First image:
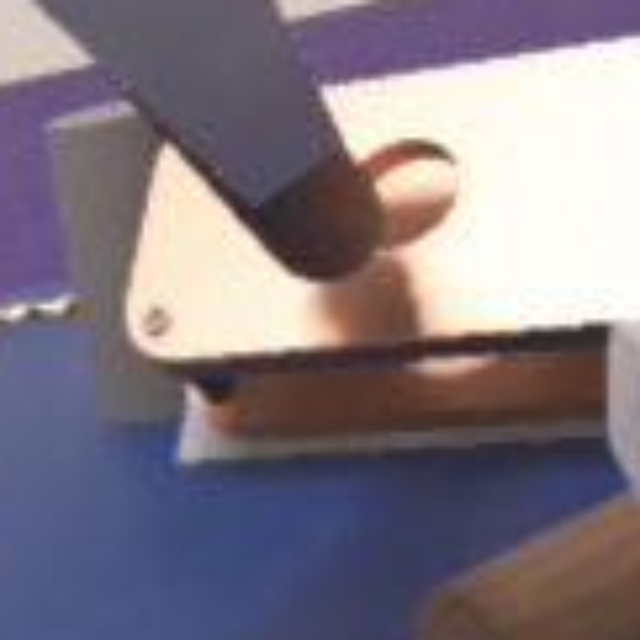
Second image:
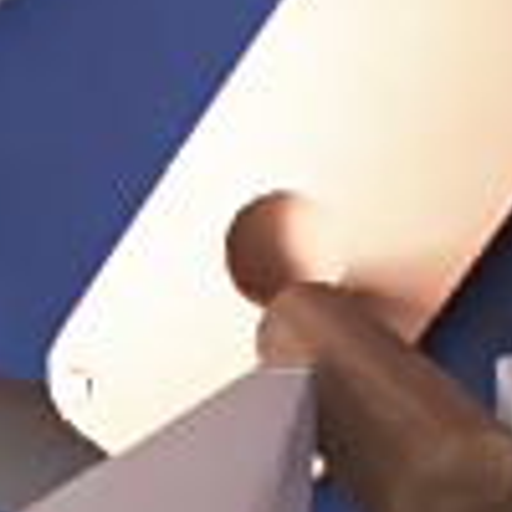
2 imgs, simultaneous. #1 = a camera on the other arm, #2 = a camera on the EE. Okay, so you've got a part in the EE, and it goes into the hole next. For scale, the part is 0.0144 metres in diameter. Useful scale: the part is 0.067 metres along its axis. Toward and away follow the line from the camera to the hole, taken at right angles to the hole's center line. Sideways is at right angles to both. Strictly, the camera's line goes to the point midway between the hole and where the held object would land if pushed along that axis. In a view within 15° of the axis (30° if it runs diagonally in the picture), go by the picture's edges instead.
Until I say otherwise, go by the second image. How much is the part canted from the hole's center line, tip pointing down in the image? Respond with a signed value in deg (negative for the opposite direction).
+1
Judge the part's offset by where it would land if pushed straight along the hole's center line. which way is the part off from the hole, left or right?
right
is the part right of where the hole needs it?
yes
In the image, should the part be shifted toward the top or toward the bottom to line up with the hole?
Toward the top
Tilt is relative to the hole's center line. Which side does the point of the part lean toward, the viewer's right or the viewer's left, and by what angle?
The viewer's left, 17°
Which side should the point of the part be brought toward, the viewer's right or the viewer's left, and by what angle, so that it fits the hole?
The viewer's right, 17°
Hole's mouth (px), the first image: (399, 192)
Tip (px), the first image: (323, 223)
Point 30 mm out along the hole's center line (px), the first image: (296, 41)
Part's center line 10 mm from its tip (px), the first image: (300, 193)
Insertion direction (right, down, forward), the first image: [0.43, 0.54, 0.72]
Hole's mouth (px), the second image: (284, 252)
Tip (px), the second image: (313, 339)
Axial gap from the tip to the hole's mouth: 8.6 mm
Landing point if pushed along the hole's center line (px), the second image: (320, 324)
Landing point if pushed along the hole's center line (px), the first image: (352, 261)
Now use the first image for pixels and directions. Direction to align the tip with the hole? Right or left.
Right
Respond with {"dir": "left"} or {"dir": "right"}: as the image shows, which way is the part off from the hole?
{"dir": "left"}
